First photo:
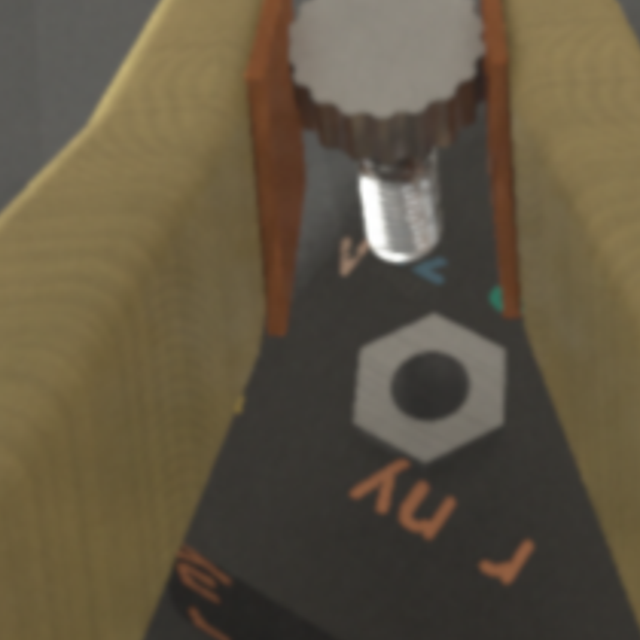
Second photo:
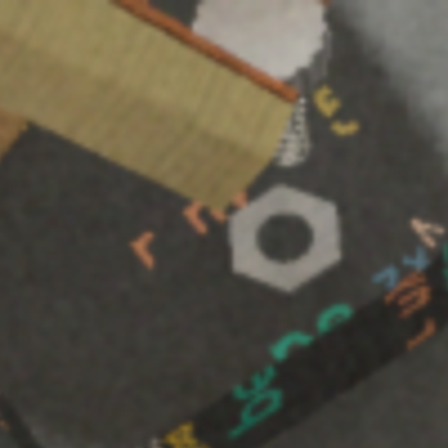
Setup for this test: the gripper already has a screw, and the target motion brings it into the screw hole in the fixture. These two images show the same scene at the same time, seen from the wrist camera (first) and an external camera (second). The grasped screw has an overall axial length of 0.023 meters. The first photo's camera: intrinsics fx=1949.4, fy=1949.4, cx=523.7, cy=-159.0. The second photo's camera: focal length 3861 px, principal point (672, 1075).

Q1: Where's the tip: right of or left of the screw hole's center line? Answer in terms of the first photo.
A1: Left
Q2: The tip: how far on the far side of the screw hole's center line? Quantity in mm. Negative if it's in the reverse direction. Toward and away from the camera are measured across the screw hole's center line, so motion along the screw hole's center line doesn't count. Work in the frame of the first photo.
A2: 2.2
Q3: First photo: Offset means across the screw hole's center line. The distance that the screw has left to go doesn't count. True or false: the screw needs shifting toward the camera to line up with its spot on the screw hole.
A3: True
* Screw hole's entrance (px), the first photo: (430, 385)
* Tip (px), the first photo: (404, 231)
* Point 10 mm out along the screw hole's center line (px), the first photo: (424, 317)
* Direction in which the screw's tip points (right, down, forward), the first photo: [0.02, 0.74, 0.67]
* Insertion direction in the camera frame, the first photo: [0.02, 0.74, 0.67]
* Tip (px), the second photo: (285, 145)
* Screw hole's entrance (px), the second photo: (284, 237)
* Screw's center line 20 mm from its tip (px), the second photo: (262, 41)
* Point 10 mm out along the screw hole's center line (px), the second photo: (273, 190)
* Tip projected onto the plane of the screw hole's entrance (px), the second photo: (305, 234)
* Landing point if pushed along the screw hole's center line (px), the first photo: (416, 364)
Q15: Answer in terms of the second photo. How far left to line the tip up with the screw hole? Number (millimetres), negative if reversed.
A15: 2.4
